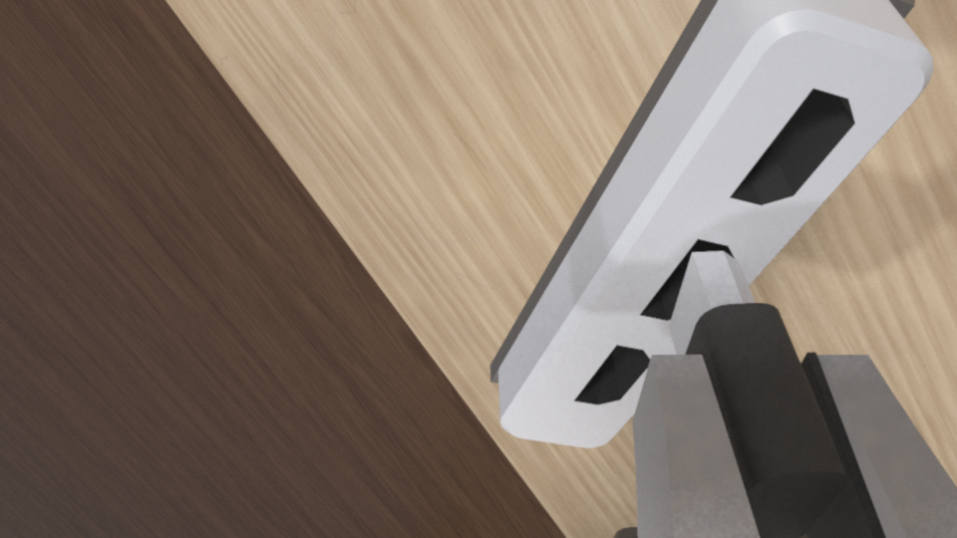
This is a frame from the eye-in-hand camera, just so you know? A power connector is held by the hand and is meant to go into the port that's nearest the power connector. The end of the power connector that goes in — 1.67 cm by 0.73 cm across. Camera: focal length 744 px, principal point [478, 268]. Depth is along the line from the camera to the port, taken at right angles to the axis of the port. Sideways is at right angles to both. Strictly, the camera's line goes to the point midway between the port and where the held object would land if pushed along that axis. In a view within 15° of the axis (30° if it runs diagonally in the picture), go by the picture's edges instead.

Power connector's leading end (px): [704, 289]
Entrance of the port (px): [690, 284]
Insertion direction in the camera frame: [-0.02, -0.74, 0.67]
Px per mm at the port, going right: 7.2
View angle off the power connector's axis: 53 degrees
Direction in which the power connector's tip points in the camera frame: [-0.06, -0.74, 0.67]
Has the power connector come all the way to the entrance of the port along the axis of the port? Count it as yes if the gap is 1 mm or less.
Yes
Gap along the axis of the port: 0 mm
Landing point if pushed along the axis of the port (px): [703, 287]
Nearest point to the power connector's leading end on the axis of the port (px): [691, 286]
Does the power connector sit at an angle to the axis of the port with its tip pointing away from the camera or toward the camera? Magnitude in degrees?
Toward, 1 degree
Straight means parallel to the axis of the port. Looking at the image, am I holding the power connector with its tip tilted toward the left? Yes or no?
Yes
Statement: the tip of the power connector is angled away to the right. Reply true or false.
false
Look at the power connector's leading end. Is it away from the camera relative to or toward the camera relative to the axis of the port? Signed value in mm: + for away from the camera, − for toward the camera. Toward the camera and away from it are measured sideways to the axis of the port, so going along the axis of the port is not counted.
2
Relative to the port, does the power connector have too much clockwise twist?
No.
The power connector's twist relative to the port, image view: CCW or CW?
CCW
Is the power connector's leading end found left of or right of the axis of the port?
Right
